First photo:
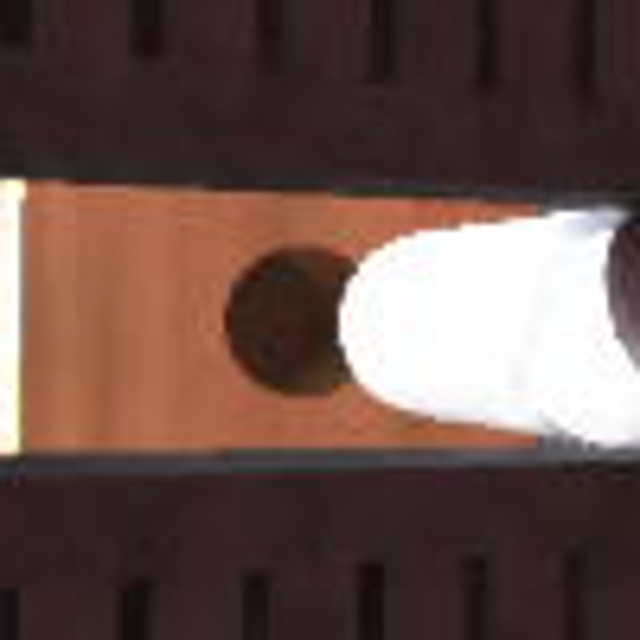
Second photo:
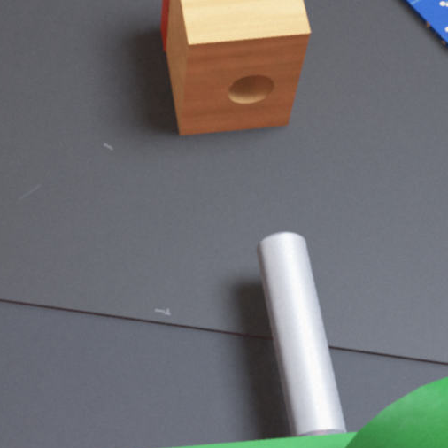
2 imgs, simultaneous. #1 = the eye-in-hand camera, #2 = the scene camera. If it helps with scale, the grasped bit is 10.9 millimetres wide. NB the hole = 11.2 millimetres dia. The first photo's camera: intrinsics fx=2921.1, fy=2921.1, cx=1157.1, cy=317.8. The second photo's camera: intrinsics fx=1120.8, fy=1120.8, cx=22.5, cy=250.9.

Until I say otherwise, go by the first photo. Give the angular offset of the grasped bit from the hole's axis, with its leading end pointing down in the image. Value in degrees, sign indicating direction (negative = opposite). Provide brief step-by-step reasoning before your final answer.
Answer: Leading end at [431, 324]
30 mm back along its center line: [539, 326]
If it were straight, that would be at [539, 326]
The difference has a component of 0.0 px up in the image
At about 19.64 px/mm, that's 0.0 / 19.64 = 0.0 mm
Its back end leans asin(0.0 / 30) = 0° that way
Final answer: 0

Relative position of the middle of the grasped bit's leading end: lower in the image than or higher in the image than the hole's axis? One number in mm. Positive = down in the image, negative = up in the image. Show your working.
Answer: Leading end at [431, 324], hole at [303, 321]
Gap along the axis ≈ 41.3 mm
Pushed straight in, it lands at [329, 322]
Its miss has a component of 0.8 px down in the image
Scale that way ≈ 13.69 px/mm
Offset = 0.8 / 13.69 = 0.1 mm
Final answer: 0.1
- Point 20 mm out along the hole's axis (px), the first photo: [346, 322]
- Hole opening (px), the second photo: [250, 89]
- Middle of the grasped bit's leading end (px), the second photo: [279, 241]
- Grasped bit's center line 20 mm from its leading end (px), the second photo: [296, 321]
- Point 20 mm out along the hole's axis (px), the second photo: [264, 158]
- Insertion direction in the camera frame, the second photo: [-0.07, -0.87, 0.48]
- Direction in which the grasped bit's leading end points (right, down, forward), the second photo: [-0.07, -0.87, 0.48]
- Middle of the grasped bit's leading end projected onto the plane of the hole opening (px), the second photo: [249, 93]
